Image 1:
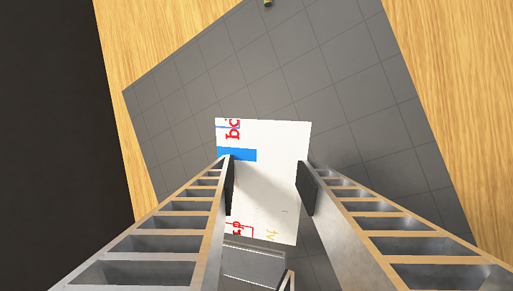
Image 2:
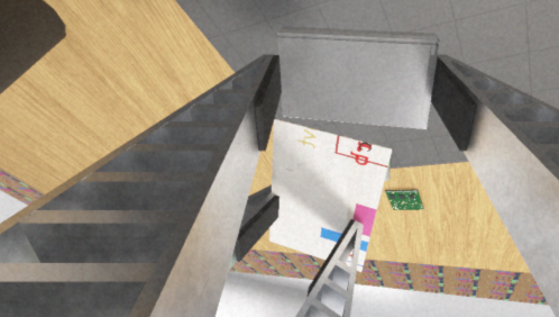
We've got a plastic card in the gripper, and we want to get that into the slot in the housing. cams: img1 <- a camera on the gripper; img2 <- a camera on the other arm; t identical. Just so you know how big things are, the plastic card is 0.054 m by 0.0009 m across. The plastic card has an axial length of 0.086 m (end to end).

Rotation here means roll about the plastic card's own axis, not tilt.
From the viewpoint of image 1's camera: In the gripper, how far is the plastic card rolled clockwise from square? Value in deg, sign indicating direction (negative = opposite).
14.3
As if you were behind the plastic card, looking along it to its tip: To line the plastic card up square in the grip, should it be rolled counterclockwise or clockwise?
counterclockwise
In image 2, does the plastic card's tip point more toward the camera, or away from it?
toward
